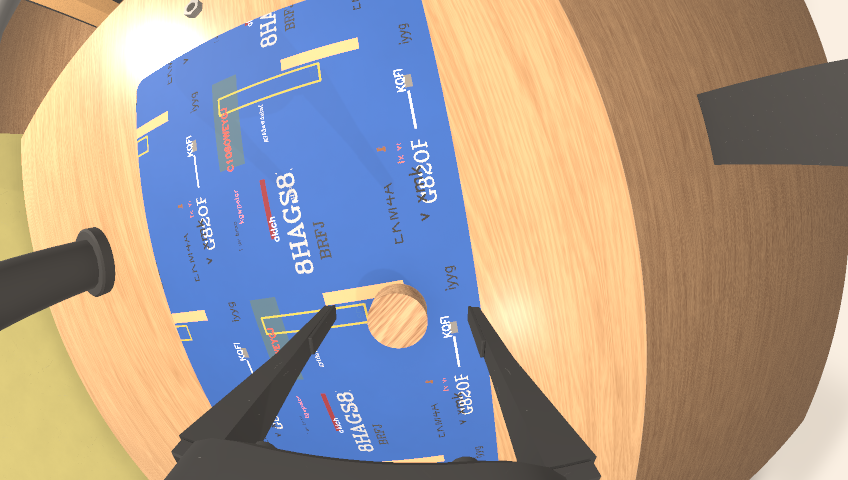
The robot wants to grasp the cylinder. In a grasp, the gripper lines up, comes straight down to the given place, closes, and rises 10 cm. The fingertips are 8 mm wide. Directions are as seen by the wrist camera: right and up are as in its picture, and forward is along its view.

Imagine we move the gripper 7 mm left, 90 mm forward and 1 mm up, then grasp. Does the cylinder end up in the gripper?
No.
